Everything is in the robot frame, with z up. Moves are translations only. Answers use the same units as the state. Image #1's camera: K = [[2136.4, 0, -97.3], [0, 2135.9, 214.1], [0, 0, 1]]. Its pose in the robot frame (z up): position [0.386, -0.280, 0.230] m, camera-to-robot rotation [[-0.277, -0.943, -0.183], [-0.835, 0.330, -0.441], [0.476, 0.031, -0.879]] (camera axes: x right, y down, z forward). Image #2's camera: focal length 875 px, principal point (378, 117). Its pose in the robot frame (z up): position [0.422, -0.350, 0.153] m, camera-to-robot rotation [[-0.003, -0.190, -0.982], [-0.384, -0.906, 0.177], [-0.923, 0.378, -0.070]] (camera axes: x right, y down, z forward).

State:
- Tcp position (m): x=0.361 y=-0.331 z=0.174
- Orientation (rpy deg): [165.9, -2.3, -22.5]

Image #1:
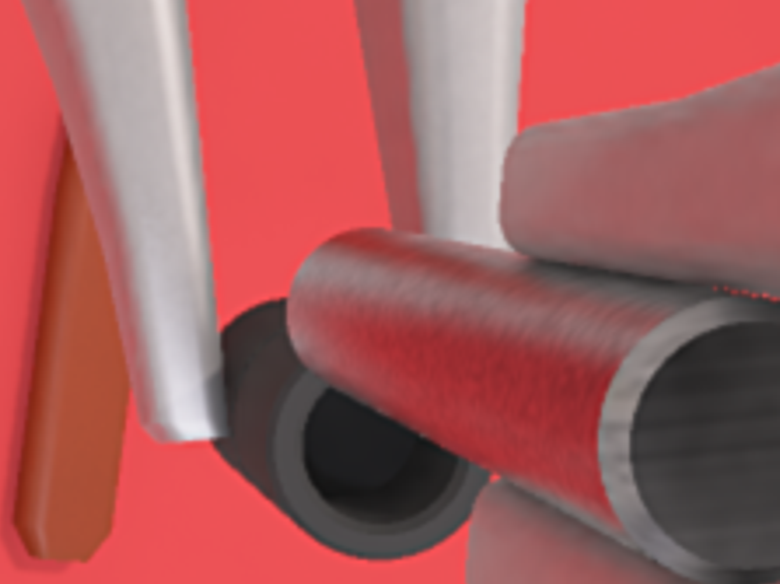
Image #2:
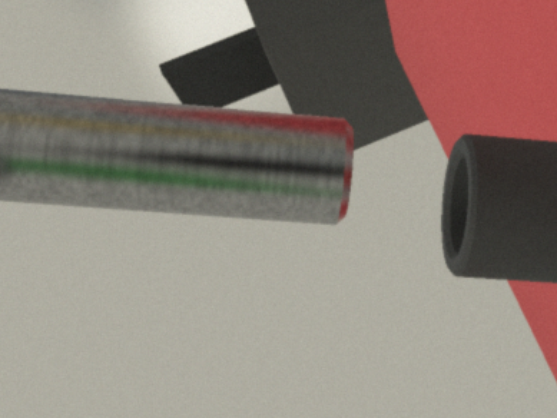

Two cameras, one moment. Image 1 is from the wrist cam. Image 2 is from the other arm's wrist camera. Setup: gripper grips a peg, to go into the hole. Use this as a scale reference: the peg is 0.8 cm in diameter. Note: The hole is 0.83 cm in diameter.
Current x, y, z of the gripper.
x=0.361 y=-0.331 z=0.174
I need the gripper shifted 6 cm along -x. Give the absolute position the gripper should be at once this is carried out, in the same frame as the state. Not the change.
x=0.301 y=-0.331 z=0.174
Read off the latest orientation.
[165.9, -2.3, -22.5]
